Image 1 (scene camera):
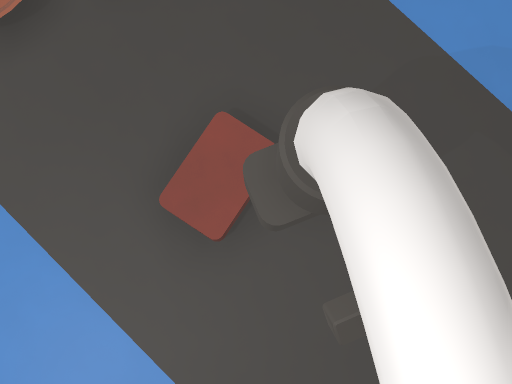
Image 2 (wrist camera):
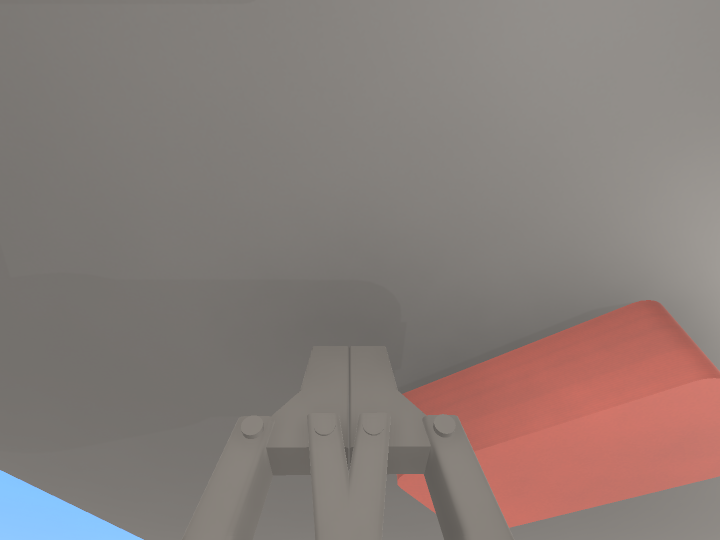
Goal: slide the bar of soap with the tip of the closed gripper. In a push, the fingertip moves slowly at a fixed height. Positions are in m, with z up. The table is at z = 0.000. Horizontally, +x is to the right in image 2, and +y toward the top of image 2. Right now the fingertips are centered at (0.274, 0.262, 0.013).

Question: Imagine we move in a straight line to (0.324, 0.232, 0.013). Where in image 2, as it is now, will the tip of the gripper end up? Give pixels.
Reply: (510, 418)

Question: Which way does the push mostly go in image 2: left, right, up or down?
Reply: right

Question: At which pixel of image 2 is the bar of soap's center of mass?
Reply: (549, 433)

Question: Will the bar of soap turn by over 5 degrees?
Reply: No.
